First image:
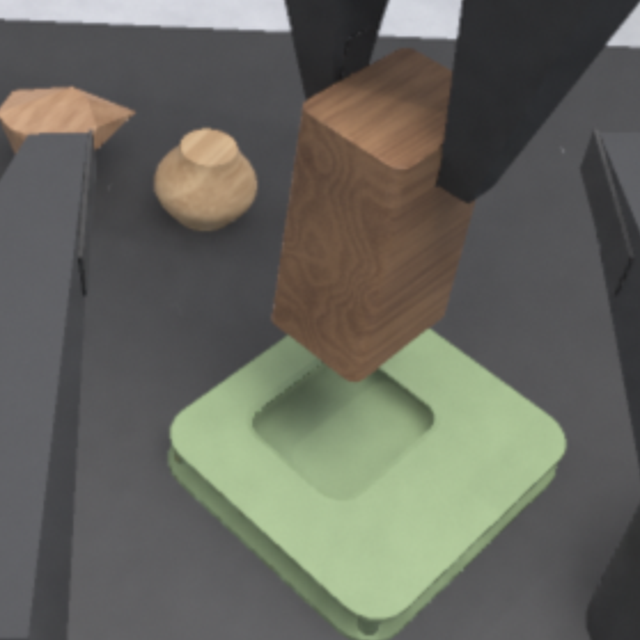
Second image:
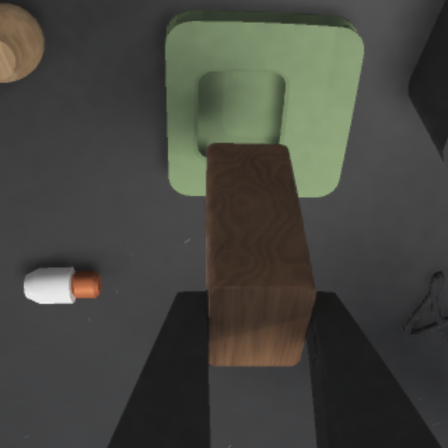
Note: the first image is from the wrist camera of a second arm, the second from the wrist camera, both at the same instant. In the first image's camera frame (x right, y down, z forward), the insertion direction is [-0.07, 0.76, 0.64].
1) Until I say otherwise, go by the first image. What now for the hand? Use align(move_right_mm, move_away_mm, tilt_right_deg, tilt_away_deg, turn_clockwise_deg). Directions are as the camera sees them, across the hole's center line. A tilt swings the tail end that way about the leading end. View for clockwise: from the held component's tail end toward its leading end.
align(1.9, 1.6, 0, 0, 0)
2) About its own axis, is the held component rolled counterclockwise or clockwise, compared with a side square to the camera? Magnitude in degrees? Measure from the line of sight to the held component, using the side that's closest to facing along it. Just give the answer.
Clockwise, 32°
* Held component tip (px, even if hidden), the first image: (358, 316)
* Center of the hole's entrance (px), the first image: (344, 417)
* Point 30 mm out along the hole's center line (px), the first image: (362, 338)
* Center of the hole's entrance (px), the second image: (240, 118)
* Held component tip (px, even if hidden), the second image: (245, 184)
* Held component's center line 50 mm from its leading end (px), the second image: (255, 295)
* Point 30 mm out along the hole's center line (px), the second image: (246, 163)
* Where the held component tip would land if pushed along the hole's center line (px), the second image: (238, 123)
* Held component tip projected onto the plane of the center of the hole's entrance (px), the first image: (336, 420)
